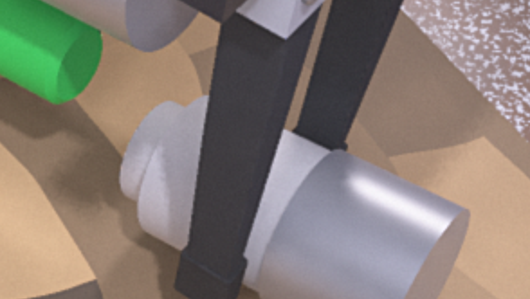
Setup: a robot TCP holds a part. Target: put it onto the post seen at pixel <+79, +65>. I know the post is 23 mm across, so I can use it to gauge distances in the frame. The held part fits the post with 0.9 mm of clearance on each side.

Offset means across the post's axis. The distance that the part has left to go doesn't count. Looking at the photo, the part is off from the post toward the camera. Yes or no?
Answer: No
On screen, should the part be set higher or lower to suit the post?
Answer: higher
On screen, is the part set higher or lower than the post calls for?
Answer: lower
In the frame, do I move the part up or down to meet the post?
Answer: up
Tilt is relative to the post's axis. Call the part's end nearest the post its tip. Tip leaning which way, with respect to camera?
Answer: Away from the camera.
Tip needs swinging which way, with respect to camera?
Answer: Toward the camera.
